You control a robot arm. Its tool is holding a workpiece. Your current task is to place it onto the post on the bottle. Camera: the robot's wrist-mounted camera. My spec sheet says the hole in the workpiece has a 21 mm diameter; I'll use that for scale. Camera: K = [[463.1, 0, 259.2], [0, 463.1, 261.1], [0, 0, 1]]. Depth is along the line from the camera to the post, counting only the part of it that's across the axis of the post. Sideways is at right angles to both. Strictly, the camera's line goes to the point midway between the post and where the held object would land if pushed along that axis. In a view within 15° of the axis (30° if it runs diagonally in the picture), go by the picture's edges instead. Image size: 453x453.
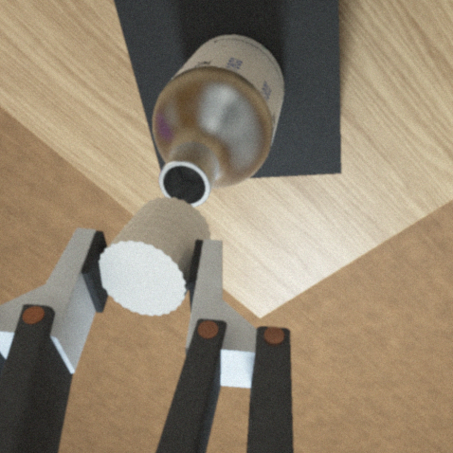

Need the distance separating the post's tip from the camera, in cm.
18.0 cm

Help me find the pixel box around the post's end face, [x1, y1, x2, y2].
[159, 162, 209, 207]

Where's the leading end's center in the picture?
(173, 232)

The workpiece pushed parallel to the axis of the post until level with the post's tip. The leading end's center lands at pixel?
(198, 179)

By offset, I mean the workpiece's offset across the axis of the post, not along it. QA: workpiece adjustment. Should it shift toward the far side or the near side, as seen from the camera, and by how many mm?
Far side, 5.5 mm

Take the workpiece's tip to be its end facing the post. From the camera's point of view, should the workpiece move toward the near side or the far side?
Toward the far side.

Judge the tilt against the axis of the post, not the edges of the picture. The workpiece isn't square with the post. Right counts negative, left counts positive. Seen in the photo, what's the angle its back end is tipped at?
5°

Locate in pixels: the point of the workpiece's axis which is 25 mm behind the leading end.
(142, 278)

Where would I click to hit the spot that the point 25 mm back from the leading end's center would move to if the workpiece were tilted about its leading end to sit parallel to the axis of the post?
(148, 284)

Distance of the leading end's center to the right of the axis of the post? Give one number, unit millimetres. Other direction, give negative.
3.8

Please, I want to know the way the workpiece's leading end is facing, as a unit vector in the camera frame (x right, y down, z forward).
[0.18, -0.55, 0.82]

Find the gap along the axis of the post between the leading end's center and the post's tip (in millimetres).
35.4 mm

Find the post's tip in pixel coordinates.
(184, 185)

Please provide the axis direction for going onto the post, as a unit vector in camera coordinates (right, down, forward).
[0.13, -0.61, 0.78]
